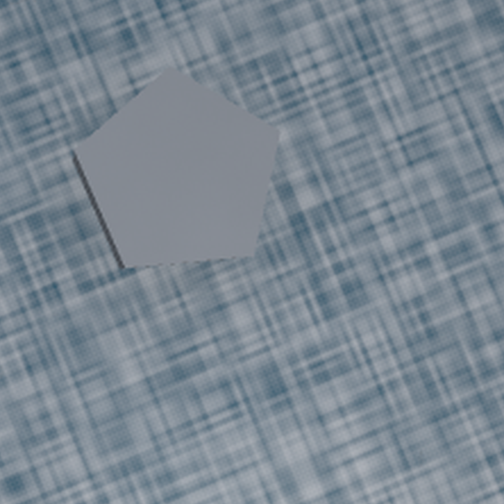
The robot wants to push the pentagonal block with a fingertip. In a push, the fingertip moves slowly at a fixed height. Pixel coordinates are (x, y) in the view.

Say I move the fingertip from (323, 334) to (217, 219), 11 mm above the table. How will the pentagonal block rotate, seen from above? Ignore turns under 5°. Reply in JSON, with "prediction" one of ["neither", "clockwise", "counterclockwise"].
{"prediction": "neither"}
